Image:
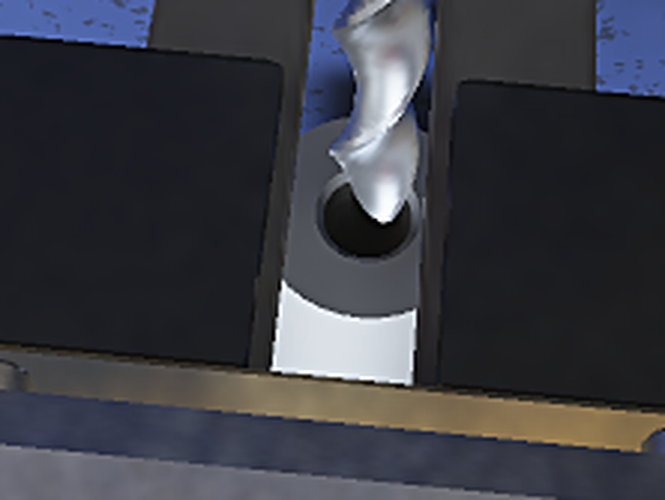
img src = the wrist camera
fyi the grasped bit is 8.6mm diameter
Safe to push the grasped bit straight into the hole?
Yes. It's lined up and straight, so push it straight in.

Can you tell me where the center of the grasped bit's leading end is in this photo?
[371, 185]

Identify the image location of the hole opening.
[368, 213]

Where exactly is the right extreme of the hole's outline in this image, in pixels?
[412, 218]

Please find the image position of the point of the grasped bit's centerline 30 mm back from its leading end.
[381, 26]

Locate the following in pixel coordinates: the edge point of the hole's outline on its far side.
[372, 174]

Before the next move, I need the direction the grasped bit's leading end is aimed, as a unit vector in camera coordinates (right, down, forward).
[-0.02, 0.58, 0.82]

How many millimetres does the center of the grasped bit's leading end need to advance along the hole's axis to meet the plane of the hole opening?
5.9 mm

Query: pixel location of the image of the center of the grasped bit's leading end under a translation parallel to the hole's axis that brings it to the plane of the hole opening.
[368, 213]

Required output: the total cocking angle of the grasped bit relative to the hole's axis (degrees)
2 degrees
